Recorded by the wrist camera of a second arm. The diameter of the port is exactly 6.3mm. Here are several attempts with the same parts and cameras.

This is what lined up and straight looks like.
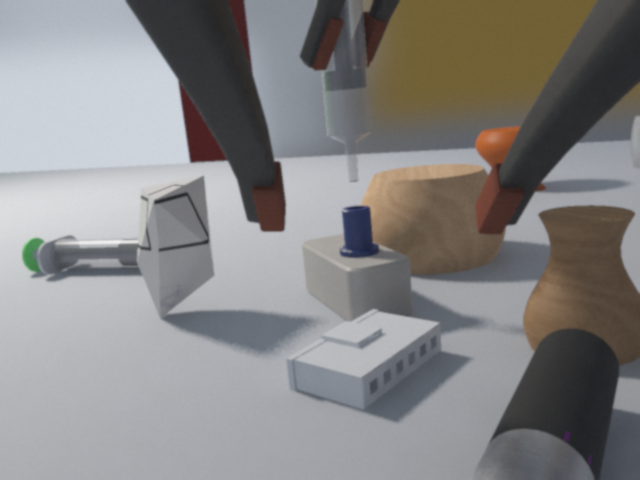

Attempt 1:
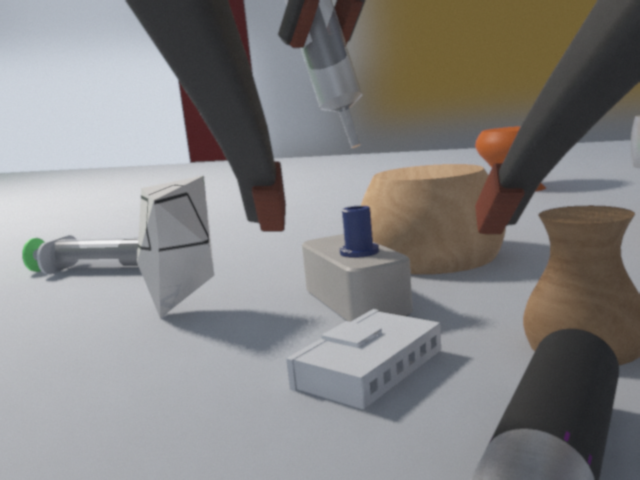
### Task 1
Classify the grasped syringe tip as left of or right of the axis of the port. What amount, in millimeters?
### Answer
1.7 mm right
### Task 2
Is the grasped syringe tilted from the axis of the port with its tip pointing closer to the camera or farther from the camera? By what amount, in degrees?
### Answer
15 deg closer
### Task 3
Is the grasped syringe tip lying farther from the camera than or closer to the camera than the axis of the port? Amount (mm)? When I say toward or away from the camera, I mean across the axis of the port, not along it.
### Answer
0.3 mm closer
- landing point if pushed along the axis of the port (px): x=360, y=207

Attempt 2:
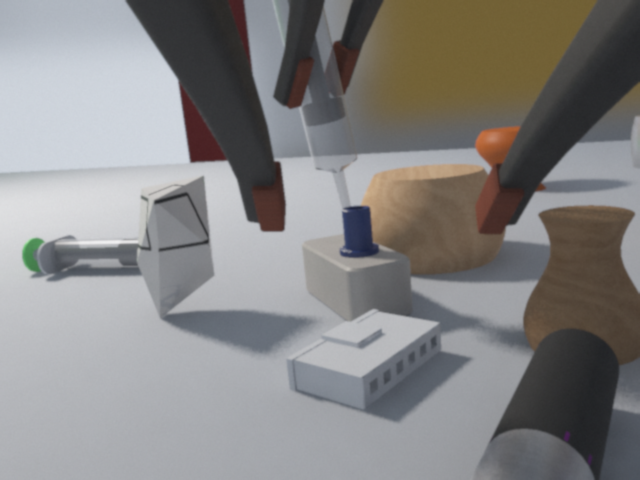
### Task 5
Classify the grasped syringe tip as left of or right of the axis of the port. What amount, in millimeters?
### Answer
3.3 mm left
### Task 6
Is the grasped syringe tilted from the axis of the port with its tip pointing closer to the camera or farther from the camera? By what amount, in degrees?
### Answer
7 deg farther
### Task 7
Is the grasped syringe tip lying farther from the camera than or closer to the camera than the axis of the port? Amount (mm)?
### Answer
0.9 mm farther
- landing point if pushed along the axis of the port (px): x=346, y=208

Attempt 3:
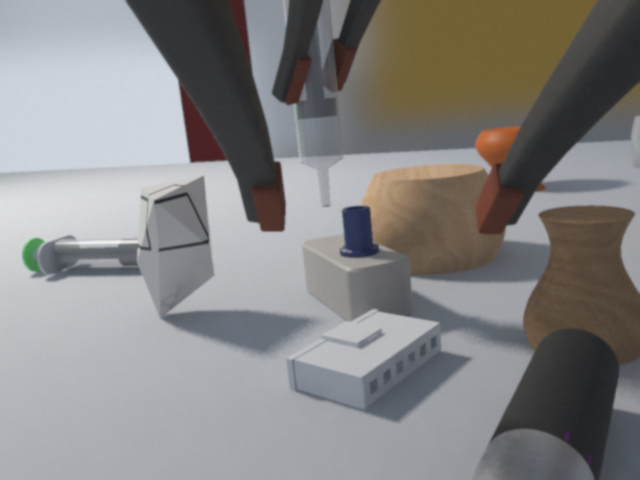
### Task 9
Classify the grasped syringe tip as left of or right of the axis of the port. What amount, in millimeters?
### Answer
10.4 mm left
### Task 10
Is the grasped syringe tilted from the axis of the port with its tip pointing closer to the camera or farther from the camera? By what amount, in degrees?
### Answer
0 deg
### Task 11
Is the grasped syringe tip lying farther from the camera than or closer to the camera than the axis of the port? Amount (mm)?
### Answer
2.6 mm farther
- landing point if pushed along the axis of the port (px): x=326, y=209

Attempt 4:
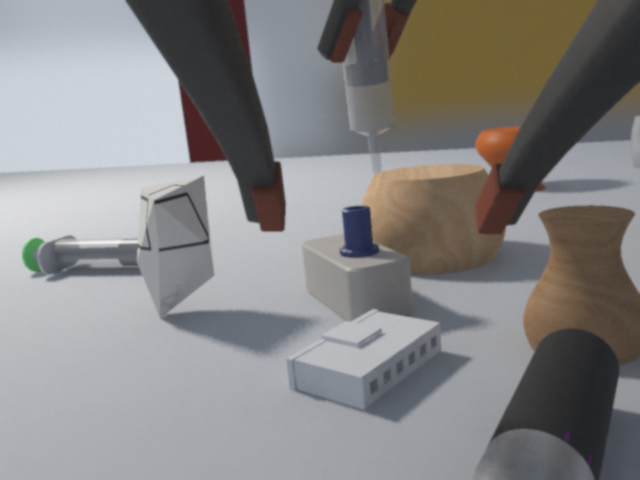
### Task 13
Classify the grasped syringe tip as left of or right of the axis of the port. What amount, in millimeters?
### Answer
8.4 mm right
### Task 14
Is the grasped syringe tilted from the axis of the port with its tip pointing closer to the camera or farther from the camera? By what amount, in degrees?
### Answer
10 deg farther
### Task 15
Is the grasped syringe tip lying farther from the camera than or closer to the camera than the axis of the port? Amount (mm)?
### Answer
5.3 mm farther
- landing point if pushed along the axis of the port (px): x=379, y=203

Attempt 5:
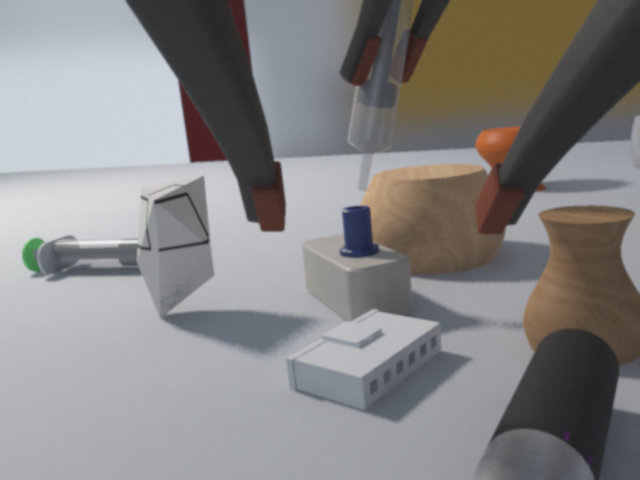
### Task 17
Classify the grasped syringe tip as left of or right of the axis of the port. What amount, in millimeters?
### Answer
2.5 mm right
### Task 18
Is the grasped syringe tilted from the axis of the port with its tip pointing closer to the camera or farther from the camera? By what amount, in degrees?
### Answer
15 deg closer
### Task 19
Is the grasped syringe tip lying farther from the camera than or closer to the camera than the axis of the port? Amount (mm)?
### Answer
0.4 mm farther
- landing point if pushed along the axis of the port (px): x=362, y=207
